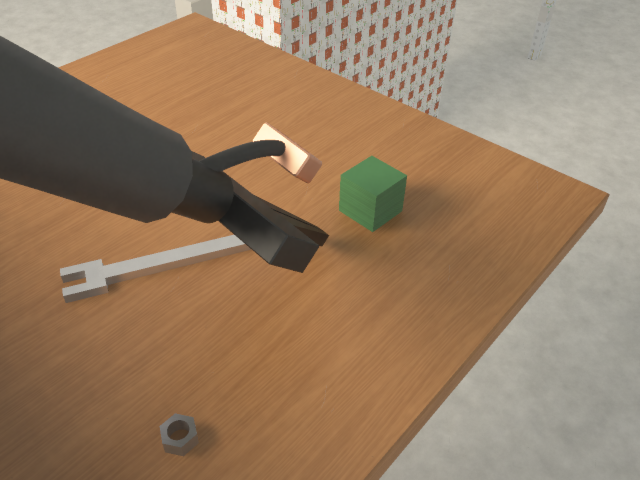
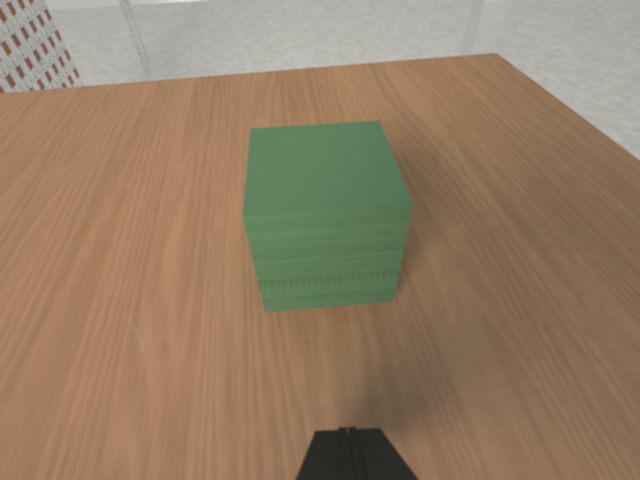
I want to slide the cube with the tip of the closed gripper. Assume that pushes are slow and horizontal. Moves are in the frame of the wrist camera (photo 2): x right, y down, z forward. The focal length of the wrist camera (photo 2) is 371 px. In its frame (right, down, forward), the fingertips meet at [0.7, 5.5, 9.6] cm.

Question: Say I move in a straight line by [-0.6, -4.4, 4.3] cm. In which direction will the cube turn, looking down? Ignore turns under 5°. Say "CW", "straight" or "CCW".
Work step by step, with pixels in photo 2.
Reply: The push goes from [348, 451] to [322, 269].
In photo 2, it goes mostly up.
The center of mass is at [322, 215]. Projected to the push's height, it's at [322, 241].
The push's line passes through the center of mass.
Pushing up, through the center of mass, slides it with almost no turn.
Answer: straight

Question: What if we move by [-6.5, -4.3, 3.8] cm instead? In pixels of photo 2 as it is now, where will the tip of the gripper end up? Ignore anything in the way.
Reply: [160, 273]

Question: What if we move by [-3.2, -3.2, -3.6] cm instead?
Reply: [167, 377]

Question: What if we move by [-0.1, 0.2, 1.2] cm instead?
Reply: [339, 433]
